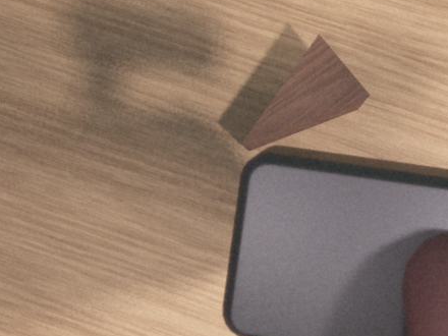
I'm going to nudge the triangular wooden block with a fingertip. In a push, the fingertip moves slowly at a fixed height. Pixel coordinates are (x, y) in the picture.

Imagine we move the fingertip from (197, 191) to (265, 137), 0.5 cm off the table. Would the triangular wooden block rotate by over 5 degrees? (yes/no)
no

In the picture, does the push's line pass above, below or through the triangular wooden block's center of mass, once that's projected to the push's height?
Through it

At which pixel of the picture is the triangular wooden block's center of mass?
(308, 98)

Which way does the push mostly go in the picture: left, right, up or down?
right
